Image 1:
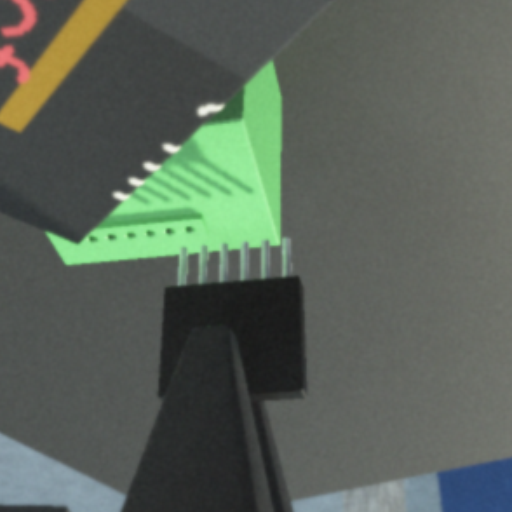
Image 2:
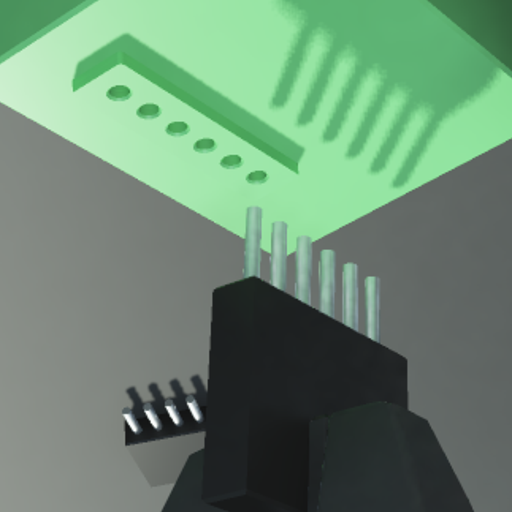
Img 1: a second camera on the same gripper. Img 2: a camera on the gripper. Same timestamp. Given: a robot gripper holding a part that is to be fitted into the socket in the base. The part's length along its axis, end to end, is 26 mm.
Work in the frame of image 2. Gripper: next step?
Swing the part's back end 8 deg right and 5 deg closer to the camera, pivoting on its leading end. Move the part 9.6 mm left and 13.7 mm closer to the camera. Then push it straight in.
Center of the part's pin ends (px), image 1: (234, 243)
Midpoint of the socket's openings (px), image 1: (140, 234)
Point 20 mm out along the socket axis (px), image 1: (125, 337)
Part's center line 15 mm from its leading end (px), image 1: (233, 329)
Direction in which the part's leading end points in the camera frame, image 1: [0.00, -0.84, 0.54]
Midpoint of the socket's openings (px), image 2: (191, 137)
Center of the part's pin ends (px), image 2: (315, 246)
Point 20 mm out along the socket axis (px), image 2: (209, 347)
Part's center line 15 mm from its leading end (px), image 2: (313, 404)
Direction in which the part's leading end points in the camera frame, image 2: [0.00, -0.84, 0.54]
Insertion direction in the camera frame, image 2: [-0.13, -0.78, 0.62]
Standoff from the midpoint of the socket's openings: 3.6 mm
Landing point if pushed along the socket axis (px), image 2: (311, 212)
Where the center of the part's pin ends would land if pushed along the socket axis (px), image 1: (235, 226)
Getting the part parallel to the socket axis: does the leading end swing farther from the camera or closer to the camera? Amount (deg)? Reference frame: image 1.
Farther, 9 deg
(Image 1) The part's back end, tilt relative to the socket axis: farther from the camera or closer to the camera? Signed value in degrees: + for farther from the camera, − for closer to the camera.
9
